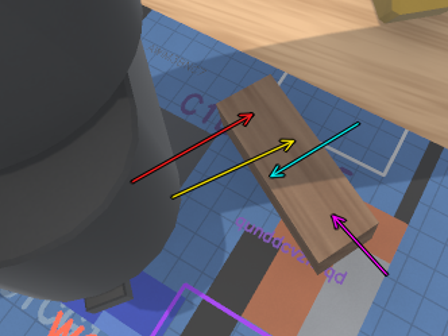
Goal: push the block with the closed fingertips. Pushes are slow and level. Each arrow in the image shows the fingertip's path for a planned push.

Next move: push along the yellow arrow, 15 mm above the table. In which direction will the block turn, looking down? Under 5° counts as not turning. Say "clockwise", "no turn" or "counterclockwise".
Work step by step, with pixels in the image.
The push goes from (172, 197) to (293, 141).
In the image, it goes mostly right.
The center of mass is at (293, 170).
The push's line passes above the center of mass.
Pushing right, above the center of mass, turns it clockwise.
Answer: clockwise
